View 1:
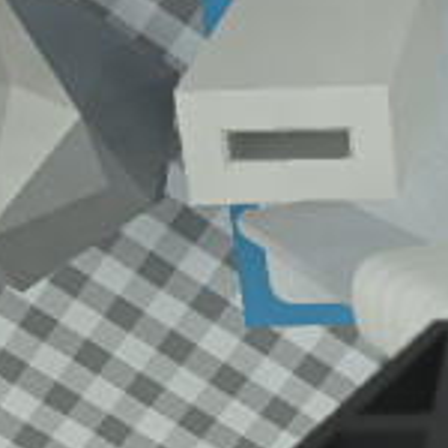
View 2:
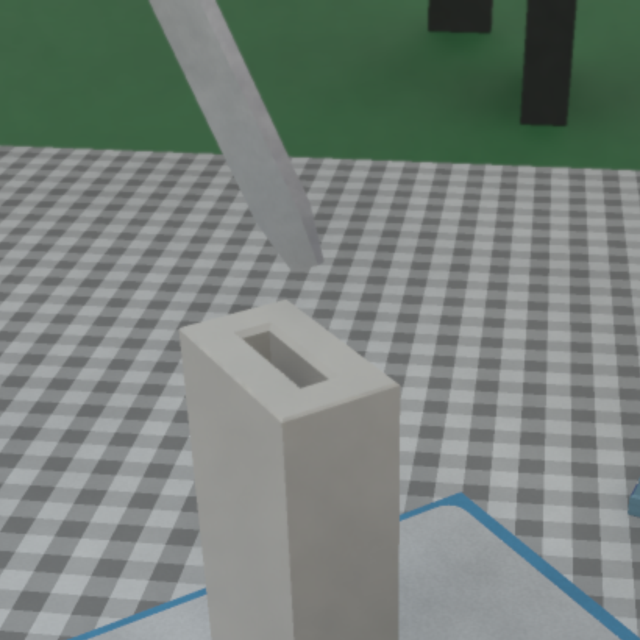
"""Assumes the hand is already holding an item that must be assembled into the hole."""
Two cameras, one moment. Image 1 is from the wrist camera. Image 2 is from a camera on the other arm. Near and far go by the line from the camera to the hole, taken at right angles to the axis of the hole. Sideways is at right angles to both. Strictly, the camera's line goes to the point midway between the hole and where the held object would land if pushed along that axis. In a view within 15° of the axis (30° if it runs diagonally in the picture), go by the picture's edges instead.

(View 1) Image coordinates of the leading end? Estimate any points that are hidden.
(278, 207)

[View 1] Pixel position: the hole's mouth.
(288, 148)

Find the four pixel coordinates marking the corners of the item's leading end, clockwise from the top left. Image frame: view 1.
(244, 209), (310, 199), (311, 206), (245, 216)

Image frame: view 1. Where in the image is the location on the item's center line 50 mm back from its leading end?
(385, 269)

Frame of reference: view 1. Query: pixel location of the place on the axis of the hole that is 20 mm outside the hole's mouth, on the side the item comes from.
(264, 201)

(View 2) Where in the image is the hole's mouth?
(284, 353)

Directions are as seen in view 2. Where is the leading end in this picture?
(307, 266)

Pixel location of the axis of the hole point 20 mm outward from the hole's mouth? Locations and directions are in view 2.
(277, 221)

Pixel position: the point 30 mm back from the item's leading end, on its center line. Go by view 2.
(209, 60)

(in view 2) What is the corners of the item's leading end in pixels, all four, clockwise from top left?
(291, 270), (297, 267), (324, 262), (318, 265)

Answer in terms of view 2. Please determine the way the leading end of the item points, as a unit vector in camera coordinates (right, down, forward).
[0.42, 0.87, 0.27]

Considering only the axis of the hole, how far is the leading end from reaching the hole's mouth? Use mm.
12.4 mm

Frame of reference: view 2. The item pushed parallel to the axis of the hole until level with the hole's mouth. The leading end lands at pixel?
(310, 345)

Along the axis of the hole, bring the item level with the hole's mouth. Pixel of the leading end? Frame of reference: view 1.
(292, 174)

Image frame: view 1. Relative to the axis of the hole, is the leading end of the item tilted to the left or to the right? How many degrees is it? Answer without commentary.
left, 16°

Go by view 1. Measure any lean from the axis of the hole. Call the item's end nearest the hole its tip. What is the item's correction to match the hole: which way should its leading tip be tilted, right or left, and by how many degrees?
Right, 16 degrees

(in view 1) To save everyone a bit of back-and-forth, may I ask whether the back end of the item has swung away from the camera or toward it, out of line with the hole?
Toward

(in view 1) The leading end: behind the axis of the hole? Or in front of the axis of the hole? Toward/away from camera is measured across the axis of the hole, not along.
behind

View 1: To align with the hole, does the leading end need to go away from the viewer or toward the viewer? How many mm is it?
toward, 3.8 mm

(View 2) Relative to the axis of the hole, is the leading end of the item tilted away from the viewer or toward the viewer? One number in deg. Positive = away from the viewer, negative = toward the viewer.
-18

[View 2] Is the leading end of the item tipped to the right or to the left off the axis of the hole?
right

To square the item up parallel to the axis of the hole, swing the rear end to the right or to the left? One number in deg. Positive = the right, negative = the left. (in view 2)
23
